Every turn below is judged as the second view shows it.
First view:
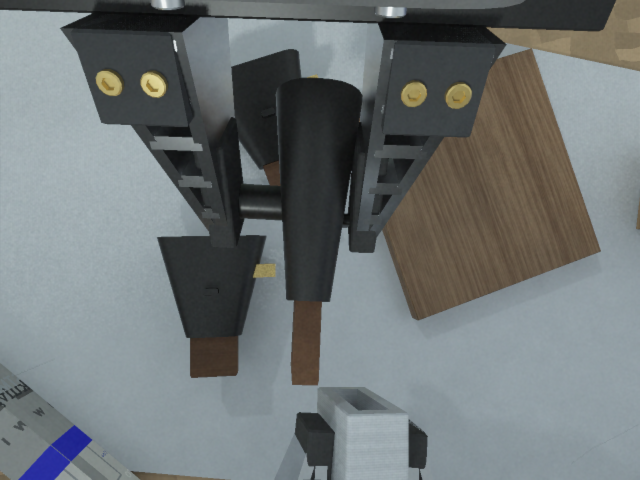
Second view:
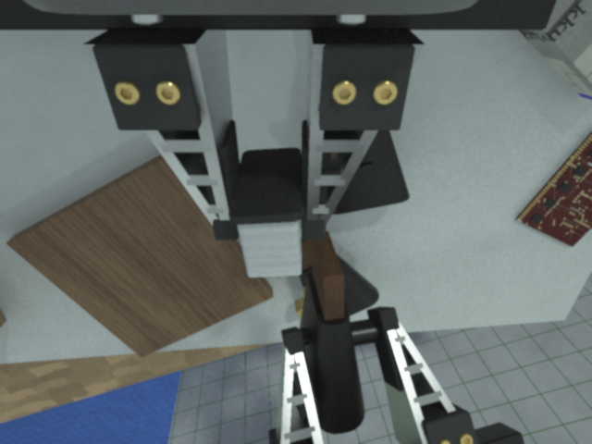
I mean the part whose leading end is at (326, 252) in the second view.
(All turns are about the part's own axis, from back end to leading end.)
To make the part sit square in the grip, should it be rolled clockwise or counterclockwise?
Counterclockwise
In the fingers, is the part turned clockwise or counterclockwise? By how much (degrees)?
Clockwise, 5°
